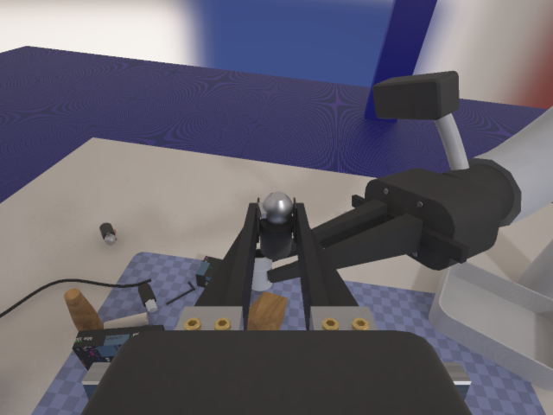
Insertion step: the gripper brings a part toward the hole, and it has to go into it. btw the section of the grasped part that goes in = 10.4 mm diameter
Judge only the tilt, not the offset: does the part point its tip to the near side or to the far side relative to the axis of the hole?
Far side
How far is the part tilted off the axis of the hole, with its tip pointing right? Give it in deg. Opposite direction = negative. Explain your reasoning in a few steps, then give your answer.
Tip at (275, 254)
30 mm back along its center line: (277, 221)
If it were straight, that would be at (275, 210)
The difference has a component of 1.3 px right
At about 1.72 px/mm, that's 1.3 / 1.72 = 0.8 mm
Its tail end leans asin(0.8 / 30) = 2° that way, so its tip points left
Answer: -2
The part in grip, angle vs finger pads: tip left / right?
Left
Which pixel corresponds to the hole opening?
(259, 253)
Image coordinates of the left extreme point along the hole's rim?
(250, 253)
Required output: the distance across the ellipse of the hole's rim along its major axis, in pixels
18 px
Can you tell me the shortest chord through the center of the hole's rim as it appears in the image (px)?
9 px
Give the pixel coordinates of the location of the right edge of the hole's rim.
(268, 253)
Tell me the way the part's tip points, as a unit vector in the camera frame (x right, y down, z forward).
[-0.04, 0.72, 0.69]
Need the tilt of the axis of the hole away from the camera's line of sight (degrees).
59°
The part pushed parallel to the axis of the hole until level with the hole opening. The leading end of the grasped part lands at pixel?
(275, 256)
